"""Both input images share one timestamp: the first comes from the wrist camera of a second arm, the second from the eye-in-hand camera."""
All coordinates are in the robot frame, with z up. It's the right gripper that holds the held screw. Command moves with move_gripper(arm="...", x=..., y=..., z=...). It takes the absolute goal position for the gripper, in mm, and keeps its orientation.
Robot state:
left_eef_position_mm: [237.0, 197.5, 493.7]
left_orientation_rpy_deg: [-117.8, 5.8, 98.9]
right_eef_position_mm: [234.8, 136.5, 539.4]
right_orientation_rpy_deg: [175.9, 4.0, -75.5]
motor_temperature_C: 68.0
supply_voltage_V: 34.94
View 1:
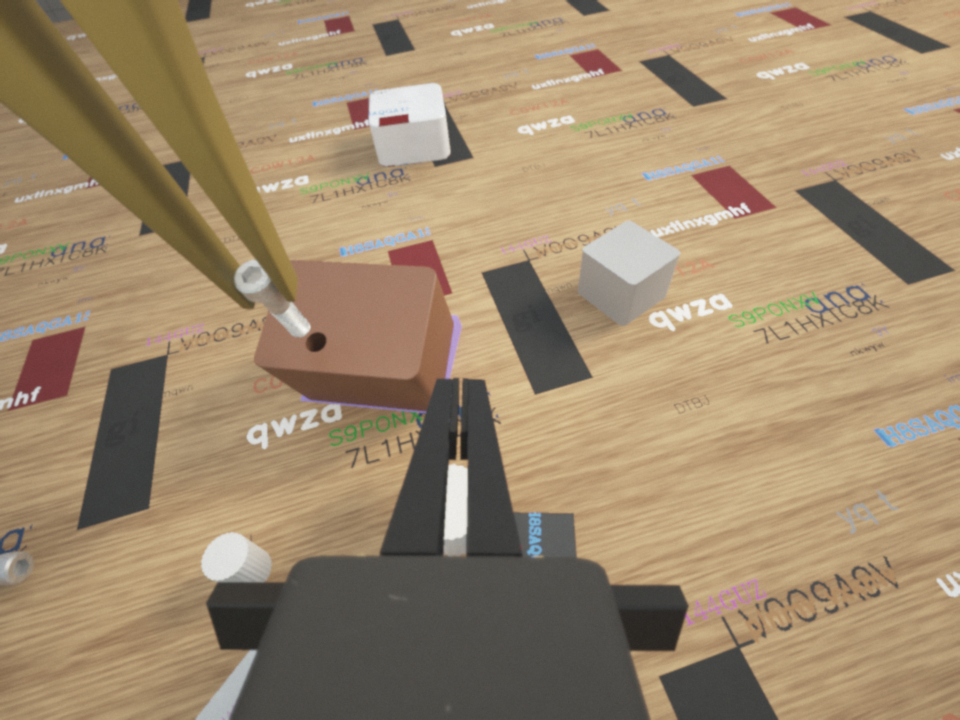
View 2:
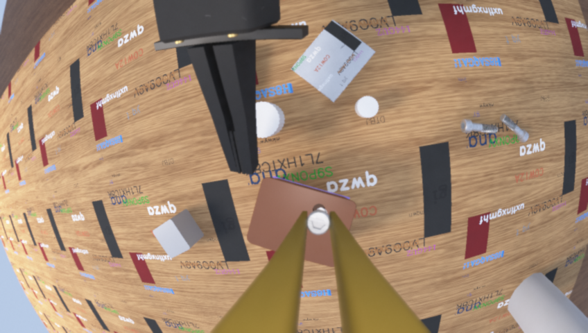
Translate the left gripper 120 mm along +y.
move_gripper(arm="left", x=237.0, y=317.5, z=493.7)
